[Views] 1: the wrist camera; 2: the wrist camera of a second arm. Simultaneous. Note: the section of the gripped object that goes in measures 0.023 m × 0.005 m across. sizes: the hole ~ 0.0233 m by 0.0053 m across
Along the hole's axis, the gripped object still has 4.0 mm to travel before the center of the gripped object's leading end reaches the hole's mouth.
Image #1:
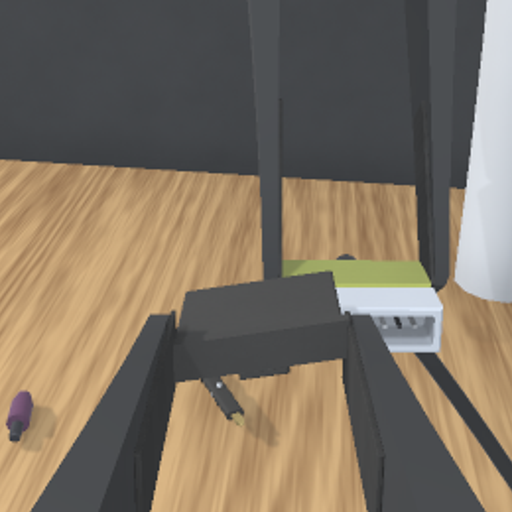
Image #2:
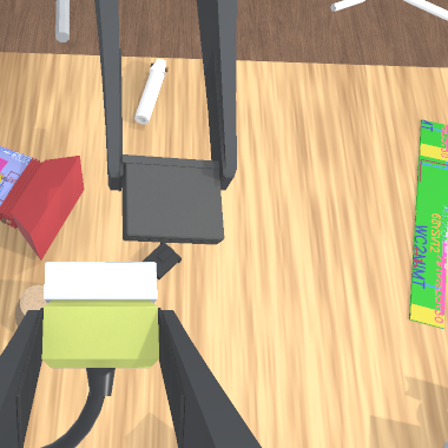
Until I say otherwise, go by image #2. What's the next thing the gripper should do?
Turn the gripped object 9° clockwise, as seen from its tail end. Move the gripped object 17.3 mm left and 6.7 mm farther from the camera. Then slide it straight in.

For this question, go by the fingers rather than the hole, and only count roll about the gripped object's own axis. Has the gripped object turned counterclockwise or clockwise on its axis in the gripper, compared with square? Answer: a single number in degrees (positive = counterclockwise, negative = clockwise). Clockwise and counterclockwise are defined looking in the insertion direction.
9

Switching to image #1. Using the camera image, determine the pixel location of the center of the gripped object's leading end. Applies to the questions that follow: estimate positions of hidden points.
[260, 295]

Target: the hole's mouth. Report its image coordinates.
[363, 330]

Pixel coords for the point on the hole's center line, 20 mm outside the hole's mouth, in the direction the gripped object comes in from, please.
[379, 392]

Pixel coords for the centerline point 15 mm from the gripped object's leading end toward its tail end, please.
[260, 337]

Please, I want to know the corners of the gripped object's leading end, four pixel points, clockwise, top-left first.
[184, 290], [332, 269], [336, 299], [190, 320]

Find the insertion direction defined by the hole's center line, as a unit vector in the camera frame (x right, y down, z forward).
[-0.03, -0.28, 0.96]

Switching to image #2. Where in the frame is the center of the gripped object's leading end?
[173, 240]

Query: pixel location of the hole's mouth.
[100, 265]

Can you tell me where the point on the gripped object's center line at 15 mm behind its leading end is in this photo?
[170, 179]

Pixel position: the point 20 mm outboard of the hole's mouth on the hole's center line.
[100, 188]

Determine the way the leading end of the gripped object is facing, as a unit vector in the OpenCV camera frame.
[0.00, 0.95, -0.30]

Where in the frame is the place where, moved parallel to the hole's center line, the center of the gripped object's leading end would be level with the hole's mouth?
[174, 257]

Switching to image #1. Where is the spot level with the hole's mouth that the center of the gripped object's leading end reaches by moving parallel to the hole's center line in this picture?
[261, 285]
